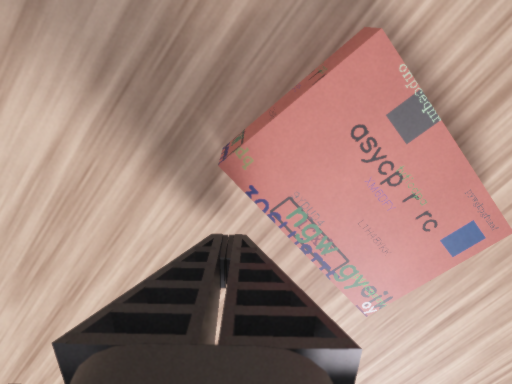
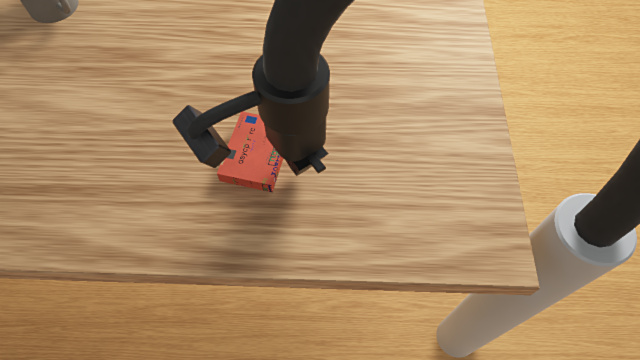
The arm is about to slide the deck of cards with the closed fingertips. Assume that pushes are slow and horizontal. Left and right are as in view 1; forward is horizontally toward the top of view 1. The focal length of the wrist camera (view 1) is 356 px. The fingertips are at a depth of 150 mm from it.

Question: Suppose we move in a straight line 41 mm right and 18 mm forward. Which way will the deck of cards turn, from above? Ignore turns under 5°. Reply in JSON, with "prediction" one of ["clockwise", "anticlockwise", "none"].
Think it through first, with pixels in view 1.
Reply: The push goes from (228, 248) to (331, 211).
In view 1, it goes mostly right.
The center of mass is at (365, 189). Projected to the push's height, it's at (367, 193).
The push's line passes through the center of mass.
Pushing right, through the center of mass, slides it with almost no turn.
Answer: {"prediction": "none"}

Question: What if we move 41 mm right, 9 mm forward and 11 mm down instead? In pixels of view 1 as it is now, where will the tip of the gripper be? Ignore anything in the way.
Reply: (322, 216)
